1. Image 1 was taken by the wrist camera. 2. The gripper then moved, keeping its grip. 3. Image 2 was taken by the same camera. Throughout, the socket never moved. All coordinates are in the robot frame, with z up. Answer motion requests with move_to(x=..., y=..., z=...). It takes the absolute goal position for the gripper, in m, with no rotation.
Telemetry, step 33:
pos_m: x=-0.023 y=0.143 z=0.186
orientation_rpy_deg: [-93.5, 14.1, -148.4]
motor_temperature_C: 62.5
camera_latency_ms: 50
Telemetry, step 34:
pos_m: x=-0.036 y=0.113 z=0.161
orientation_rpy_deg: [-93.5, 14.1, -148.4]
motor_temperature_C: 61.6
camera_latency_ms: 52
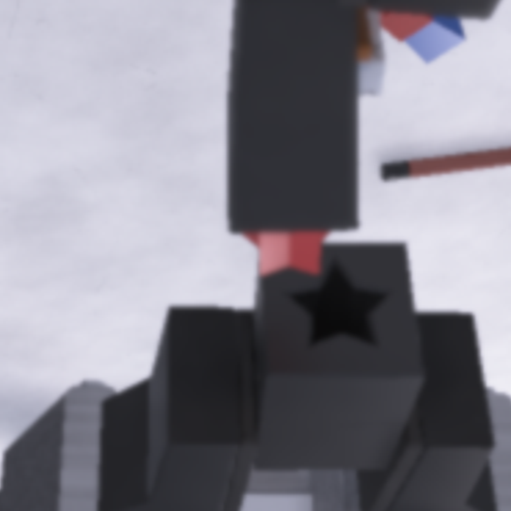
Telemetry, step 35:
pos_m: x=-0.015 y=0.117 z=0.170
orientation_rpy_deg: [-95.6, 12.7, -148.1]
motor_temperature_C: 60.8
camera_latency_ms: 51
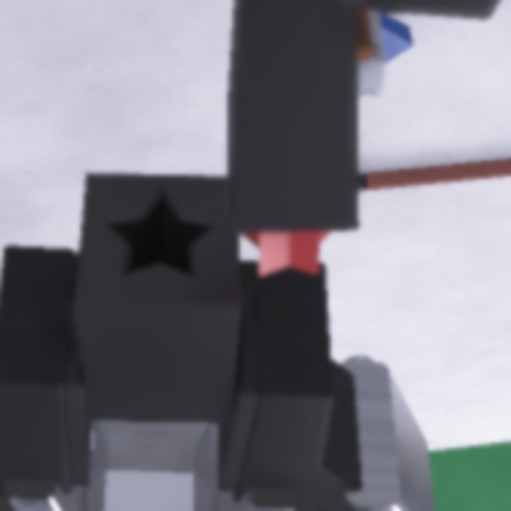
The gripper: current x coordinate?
-0.015
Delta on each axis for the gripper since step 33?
x=0.008 y=-0.026 z=-0.016
